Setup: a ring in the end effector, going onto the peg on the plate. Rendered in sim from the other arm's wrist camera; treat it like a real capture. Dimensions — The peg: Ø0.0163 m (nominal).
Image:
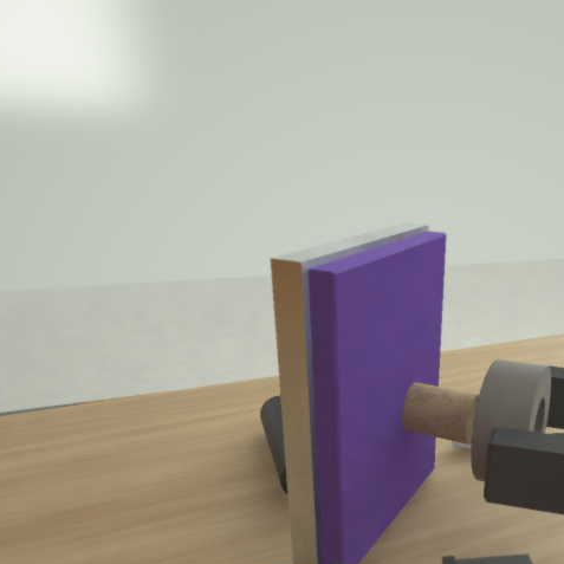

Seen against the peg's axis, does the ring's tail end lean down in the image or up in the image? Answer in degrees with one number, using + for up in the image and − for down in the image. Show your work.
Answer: Leading end at (488, 419)
10 mm back along its center line: (520, 425)
If it were straight, that would be at (519, 426)
The difference has a component of 1.3 px up in the image
At about 3.24 px/mm, that's 1.3 / 3.24 = 0.4 mm
Its tail end leans asin(0.4 / 10) = 2° that way, so its leading end points down in the image
=> 2
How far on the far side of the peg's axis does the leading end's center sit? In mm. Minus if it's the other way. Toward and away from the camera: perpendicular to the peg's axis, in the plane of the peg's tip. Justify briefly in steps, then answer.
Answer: Leading end at (488, 419), peg at (474, 419)
Gap along the axis ≈ 4.9 mm
Pushed straight on, it lands at (473, 416)
Its miss has a component of 1.1 px towards the camera
Scale that way ≈ 0.8 px/mm
Offset = 1.1 / 0.8 = 1.4 mm
=> -1.4
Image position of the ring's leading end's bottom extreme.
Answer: (478, 480)
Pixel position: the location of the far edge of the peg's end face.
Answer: (480, 420)
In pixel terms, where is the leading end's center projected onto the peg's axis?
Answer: (488, 422)
